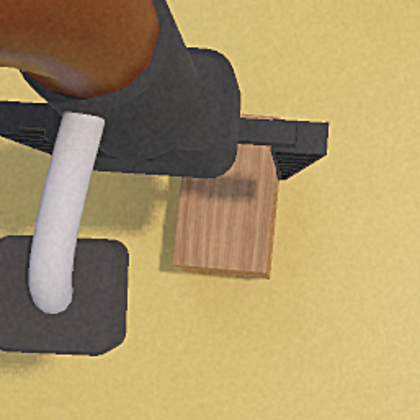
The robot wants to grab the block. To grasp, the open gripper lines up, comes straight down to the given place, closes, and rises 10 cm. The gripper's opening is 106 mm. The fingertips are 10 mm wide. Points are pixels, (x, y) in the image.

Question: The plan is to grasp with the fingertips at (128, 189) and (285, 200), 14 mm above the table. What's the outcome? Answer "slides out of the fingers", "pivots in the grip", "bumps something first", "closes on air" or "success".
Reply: success
